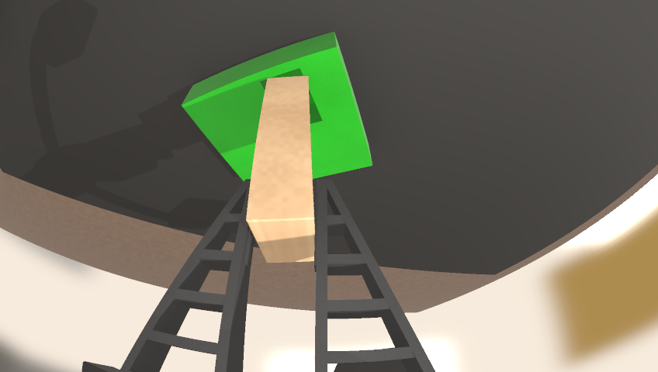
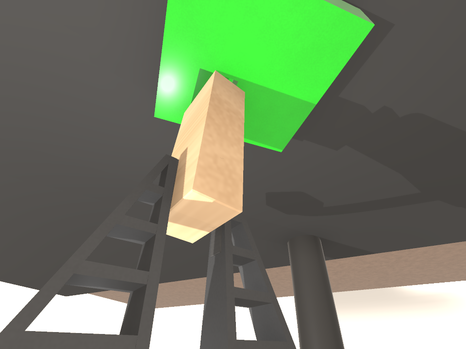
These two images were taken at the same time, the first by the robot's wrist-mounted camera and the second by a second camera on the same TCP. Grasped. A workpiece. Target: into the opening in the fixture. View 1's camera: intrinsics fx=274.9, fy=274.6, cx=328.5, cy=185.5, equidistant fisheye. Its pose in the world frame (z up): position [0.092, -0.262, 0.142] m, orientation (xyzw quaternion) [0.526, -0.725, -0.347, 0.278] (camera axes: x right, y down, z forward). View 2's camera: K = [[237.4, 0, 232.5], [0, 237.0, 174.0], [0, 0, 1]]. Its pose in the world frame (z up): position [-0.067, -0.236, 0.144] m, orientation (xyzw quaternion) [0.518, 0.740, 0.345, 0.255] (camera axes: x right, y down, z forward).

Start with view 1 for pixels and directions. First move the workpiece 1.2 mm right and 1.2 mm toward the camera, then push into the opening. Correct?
No. Swing the workpiece's back end 2° left, pivoting on its tip. Roll it 18° counterclockwise, as seen from its back end. Then make that move, and push it straight in.
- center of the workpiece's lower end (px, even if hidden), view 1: (290, 103)
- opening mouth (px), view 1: (292, 101)
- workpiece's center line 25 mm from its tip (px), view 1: (288, 135)
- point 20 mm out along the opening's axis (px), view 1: (290, 125)
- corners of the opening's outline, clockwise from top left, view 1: (259, 81), (299, 68), (322, 120), (287, 130)
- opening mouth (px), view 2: (210, 101)
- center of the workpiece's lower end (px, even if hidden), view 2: (213, 102)
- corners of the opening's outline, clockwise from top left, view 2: (199, 68), (238, 81), (219, 128), (186, 119)
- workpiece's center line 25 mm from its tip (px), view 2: (208, 129)
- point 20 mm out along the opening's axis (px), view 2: (207, 123)
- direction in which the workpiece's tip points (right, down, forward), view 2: [0.04, -0.76, 0.65]
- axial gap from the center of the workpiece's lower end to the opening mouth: 0.6 mm
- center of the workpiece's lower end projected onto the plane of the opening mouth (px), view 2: (213, 101)
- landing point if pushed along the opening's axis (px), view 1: (290, 103)
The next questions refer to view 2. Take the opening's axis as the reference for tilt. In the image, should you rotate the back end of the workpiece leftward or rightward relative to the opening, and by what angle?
Rightward, 2°
